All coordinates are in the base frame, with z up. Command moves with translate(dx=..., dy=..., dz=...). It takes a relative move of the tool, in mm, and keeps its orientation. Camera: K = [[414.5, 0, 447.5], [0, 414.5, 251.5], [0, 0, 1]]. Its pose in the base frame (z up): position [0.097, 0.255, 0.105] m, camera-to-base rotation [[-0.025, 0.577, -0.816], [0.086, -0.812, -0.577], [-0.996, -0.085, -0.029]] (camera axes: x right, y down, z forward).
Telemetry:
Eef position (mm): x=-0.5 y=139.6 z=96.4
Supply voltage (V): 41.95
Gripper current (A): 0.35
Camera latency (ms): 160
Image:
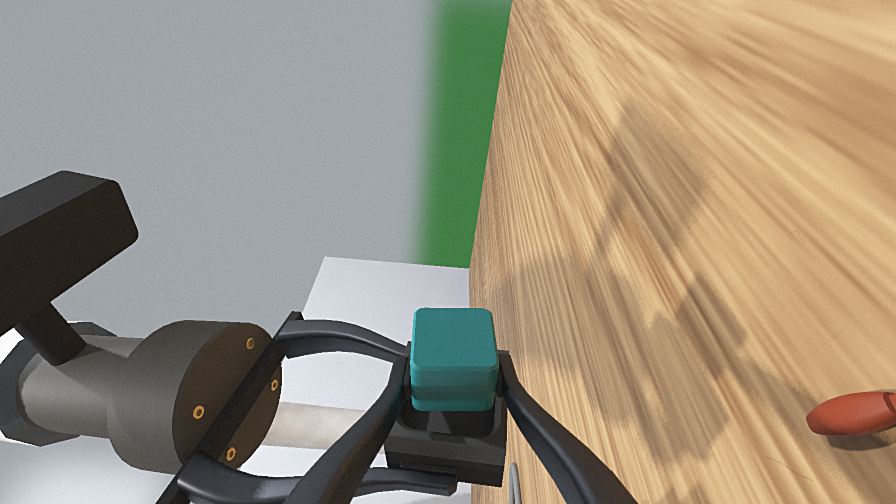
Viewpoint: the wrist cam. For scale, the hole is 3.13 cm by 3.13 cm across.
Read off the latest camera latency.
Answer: 160 ms

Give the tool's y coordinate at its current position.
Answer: 139.6

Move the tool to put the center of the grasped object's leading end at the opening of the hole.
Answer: translate(dx=1.5, dy=-3.7, dz=0.0)

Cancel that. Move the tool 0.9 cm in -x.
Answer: translate(dx=-9.0, dy=0.0, dz=0.0)
